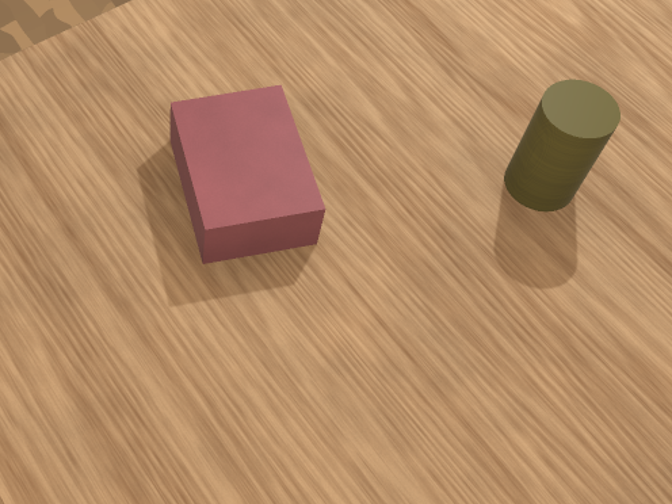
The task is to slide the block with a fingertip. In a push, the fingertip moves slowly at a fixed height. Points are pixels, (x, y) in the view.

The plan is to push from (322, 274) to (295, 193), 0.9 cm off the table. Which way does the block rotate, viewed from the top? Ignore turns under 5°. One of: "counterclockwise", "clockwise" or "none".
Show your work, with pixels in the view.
In the view, it goes mostly up.
The center of mass is at (242, 172). Projected to the push's height, it's at (241, 180).
The push's line passes right of the center of mass.
Pushing up, right of the center of mass, turns it counterclockwise.
Answer: counterclockwise
